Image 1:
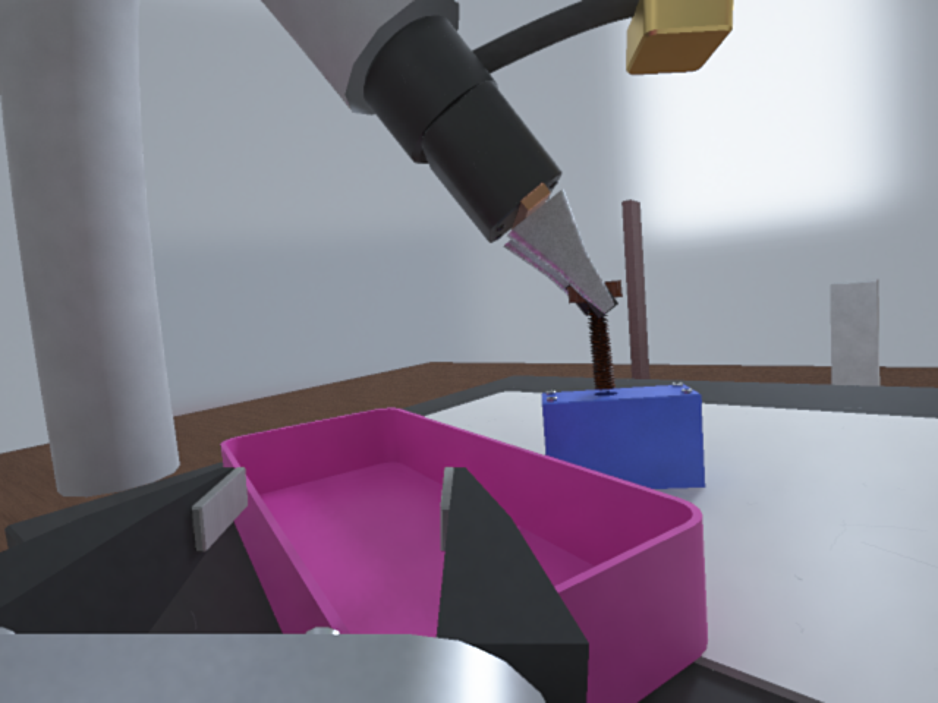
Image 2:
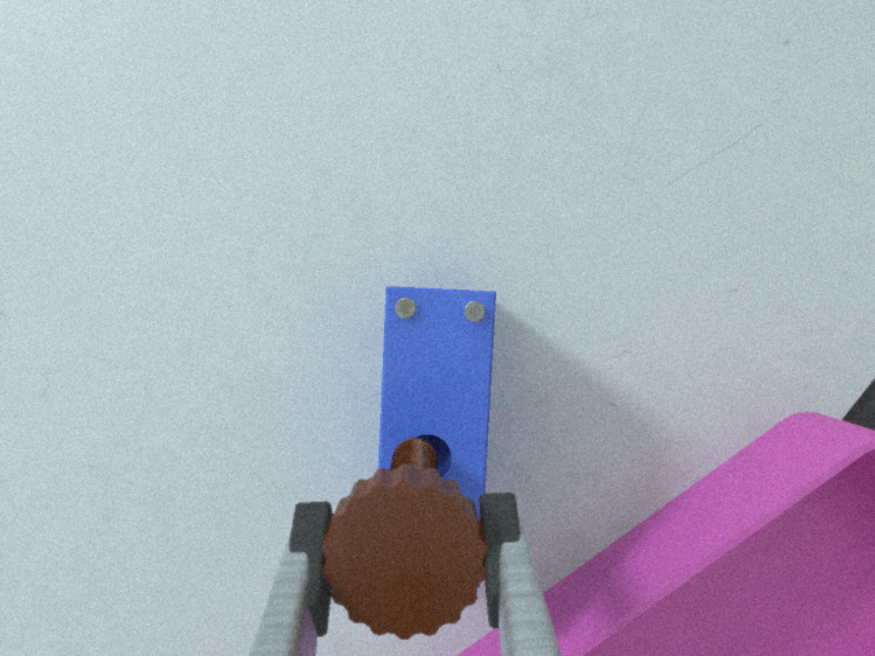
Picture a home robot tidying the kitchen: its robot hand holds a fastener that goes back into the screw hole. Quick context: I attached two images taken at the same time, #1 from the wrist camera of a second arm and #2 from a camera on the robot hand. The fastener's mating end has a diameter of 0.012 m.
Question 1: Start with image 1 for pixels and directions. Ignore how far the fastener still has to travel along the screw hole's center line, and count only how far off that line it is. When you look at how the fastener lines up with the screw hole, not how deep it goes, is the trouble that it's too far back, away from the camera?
Yes
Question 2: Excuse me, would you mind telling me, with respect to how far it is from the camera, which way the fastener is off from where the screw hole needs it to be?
Too far from the camera
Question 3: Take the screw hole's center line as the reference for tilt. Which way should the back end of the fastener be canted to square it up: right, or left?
It should be canted right.
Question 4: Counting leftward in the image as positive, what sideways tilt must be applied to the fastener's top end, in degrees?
-2°
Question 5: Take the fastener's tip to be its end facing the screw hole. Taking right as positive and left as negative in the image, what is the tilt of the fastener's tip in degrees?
2°
